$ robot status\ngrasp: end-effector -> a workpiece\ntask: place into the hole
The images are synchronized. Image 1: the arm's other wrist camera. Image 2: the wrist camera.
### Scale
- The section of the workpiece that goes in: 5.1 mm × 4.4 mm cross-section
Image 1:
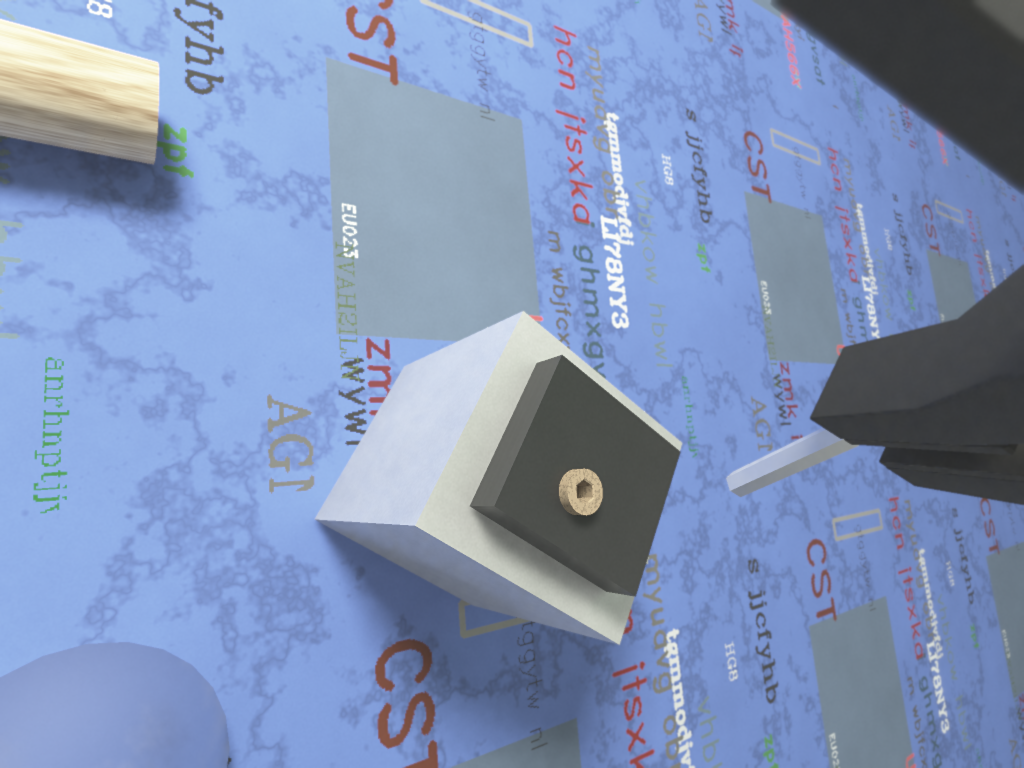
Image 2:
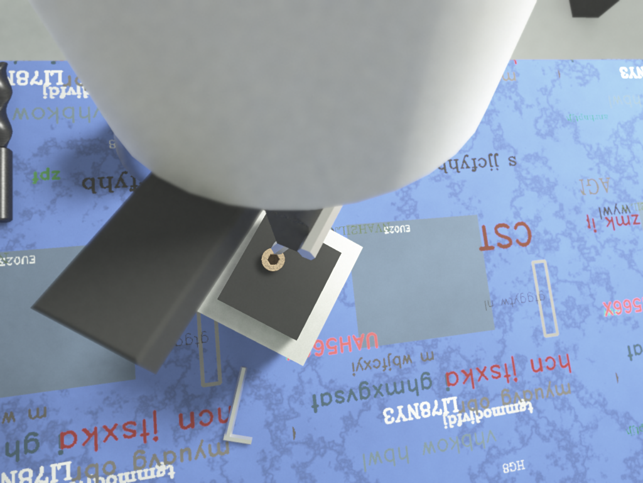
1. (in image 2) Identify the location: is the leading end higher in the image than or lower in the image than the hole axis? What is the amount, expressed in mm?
higher, 0.4 mm
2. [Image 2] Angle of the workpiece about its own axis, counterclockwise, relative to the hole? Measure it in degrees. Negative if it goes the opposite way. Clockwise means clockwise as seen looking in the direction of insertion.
-3
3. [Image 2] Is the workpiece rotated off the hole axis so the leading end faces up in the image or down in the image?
down
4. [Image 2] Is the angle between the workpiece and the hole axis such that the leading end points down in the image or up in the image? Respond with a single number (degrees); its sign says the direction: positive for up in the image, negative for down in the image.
-9
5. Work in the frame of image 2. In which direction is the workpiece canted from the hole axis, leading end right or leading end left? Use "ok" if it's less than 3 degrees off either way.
left
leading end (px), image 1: (735, 484)
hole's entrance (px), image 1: (585, 491)
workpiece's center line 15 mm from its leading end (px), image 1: (796, 456)
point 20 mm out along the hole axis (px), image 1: (643, 490)
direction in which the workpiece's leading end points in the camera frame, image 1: [-0.41, 0.46, 0.79]
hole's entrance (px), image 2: (273, 259)
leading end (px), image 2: (277, 248)
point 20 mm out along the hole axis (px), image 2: (274, 255)
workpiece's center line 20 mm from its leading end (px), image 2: (296, 234)
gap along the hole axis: 44.5 mm
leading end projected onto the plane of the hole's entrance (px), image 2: (274, 258)
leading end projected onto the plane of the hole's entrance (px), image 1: (584, 490)
